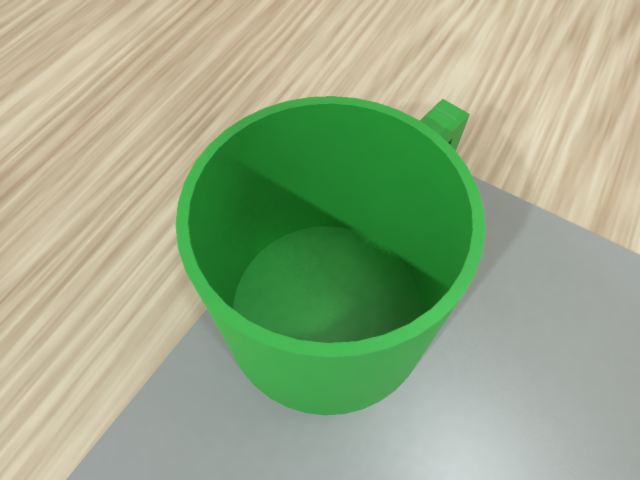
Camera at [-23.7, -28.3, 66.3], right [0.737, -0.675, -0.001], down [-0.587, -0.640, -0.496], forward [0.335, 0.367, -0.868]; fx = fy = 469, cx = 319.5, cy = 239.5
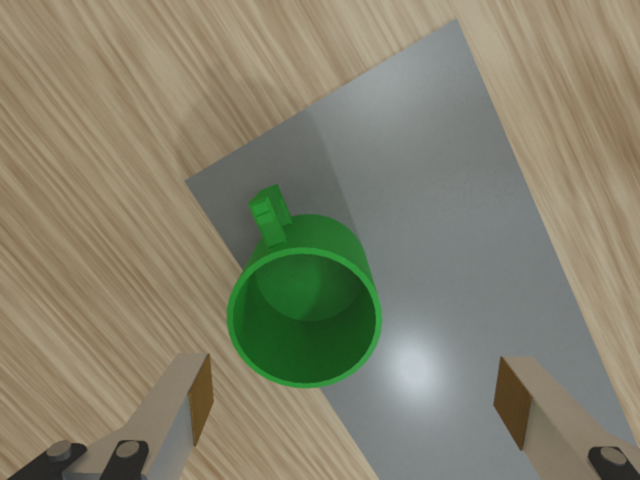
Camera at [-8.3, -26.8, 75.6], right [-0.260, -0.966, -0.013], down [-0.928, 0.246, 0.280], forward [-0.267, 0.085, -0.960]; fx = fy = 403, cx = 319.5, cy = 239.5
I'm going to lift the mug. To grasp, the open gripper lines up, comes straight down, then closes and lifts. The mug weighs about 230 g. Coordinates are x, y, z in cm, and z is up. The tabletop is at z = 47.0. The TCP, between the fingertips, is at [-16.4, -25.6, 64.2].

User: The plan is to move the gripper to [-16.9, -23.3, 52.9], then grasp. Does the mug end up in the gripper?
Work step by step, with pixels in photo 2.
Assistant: Open fingertips: [229, 279] and [383, 280]
Their height above the table: 5.9 cm
Way in: clear.
The fingers overlap it by 2.3 cm from their tips.
Width at the pads: 8.5 cm
Once gripped, the pads press on it about 10° from head-on.
Weight: about 230 g
Center of mass: [304, 280], 1.1 cm horizontally from the middle of where it's gripped
The pads can hold that.
Answer: Yes

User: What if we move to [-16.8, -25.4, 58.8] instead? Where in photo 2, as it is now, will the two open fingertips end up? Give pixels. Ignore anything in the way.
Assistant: [241, 316] and [444, 317]

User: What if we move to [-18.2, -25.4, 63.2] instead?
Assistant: [229, 403] and [485, 406]
